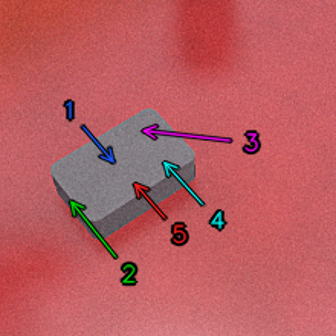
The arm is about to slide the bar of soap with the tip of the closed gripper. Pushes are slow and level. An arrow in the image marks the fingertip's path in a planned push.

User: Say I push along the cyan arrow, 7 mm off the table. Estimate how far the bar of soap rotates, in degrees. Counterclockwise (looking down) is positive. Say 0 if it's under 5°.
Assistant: 35
